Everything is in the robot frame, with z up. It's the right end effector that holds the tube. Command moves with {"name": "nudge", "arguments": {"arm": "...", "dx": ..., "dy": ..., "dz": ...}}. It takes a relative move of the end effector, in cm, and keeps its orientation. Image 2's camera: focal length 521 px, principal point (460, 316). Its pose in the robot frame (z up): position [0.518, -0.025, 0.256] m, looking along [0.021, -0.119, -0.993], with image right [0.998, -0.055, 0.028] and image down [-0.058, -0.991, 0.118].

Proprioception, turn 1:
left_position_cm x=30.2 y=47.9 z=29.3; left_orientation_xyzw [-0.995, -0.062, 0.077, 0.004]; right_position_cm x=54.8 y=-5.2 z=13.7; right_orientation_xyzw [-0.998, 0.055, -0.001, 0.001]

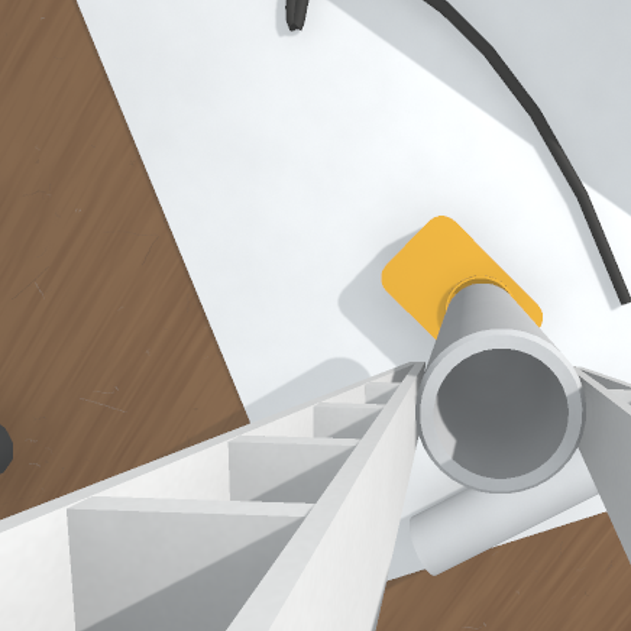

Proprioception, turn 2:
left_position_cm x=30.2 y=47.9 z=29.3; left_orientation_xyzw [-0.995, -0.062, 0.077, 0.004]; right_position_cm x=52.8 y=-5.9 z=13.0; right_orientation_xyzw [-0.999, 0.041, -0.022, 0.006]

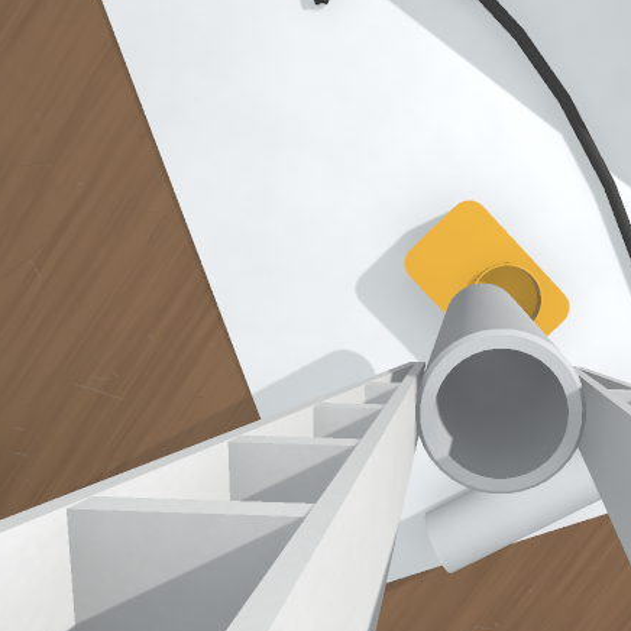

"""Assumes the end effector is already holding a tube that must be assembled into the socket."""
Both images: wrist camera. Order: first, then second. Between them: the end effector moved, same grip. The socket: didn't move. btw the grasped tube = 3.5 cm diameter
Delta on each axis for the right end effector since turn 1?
x=-2.0 y=-0.7 z=-0.7
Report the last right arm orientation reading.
[-0.999, 0.041, -0.022, 0.006]
